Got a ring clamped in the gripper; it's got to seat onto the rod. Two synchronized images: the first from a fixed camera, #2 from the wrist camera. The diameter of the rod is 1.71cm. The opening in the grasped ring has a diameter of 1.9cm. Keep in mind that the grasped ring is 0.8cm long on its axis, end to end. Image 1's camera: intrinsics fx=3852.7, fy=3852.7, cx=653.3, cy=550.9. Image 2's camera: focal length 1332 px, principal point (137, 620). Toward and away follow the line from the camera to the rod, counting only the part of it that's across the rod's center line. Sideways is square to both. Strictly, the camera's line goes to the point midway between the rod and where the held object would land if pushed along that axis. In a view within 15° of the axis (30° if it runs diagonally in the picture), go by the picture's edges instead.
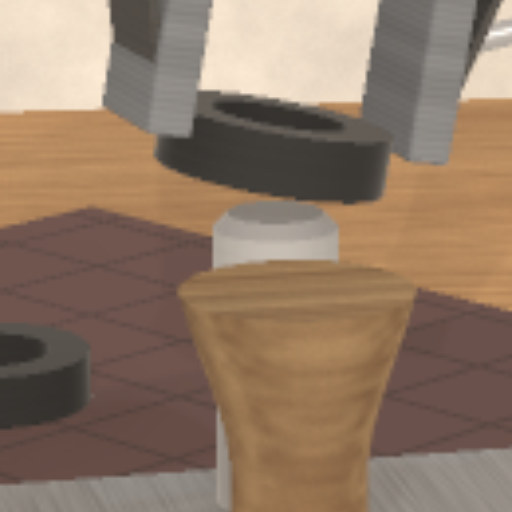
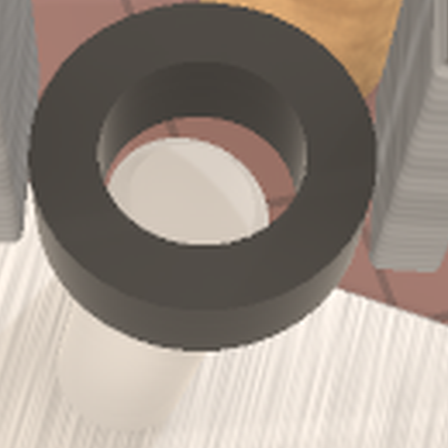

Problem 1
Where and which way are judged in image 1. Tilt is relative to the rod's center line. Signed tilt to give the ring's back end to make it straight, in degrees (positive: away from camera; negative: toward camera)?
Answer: -4°
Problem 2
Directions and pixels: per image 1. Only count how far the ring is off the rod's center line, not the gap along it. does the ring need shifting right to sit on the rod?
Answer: yes
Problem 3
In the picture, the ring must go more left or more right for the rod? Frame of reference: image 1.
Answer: More right
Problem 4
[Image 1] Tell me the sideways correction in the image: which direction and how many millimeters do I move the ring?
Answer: Right, 1 mm
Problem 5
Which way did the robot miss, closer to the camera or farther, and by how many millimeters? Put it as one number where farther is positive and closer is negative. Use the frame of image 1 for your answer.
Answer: +3 mm
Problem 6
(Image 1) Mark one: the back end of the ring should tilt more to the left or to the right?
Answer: left
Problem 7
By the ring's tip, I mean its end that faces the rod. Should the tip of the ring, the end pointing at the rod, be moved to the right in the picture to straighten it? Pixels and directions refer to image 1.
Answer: Yes
